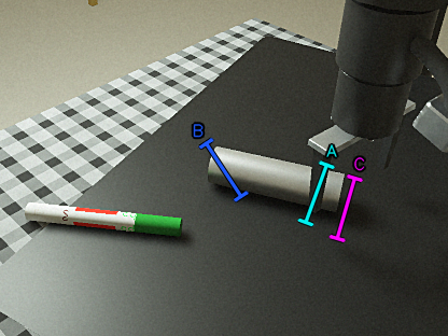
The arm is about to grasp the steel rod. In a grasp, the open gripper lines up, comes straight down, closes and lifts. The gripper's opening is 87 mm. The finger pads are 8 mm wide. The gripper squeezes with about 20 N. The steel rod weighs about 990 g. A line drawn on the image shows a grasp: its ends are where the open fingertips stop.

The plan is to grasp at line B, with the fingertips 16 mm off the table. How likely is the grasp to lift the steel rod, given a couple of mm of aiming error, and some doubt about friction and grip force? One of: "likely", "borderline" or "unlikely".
unlikely
